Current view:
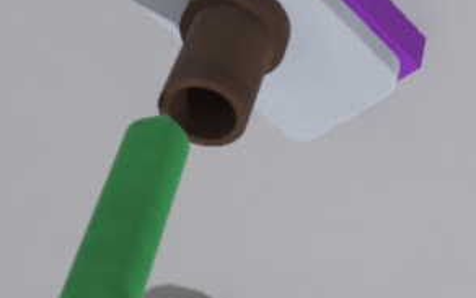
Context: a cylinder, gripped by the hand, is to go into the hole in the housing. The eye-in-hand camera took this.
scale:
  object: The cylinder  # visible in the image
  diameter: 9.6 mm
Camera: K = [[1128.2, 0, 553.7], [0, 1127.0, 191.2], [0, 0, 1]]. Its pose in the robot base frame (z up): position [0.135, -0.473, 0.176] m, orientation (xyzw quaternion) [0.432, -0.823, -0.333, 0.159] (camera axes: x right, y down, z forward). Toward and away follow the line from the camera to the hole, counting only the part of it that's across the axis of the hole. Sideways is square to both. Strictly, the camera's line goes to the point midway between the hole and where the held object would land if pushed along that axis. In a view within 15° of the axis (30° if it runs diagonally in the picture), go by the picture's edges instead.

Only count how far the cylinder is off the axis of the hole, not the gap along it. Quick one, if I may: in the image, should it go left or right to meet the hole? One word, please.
right
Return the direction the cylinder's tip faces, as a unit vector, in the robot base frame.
[-0.01, 0.10, -0.99]
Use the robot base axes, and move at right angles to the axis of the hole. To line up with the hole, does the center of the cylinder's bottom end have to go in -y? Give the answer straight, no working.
Yes
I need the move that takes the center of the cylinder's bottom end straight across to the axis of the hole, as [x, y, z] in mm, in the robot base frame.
[-3.5, -3.6, 0.0]
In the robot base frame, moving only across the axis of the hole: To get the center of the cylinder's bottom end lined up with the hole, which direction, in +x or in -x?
-x
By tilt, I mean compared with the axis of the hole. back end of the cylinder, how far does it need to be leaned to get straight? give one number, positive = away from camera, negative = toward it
+5°
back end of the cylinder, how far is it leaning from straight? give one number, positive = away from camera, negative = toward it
-5°
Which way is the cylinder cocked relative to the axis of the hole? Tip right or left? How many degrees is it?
2° left
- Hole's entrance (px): (202, 113)
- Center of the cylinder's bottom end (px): (165, 120)
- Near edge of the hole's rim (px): (212, 90)
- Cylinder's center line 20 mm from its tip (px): (135, 204)
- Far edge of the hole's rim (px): (192, 136)
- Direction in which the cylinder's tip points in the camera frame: [-0.05, -0.64, 0.77]
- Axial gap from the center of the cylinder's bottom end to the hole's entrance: 2.8 mm
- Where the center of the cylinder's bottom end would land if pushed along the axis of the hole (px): (170, 109)
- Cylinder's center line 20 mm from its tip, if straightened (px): (126, 210)
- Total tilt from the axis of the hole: 6°
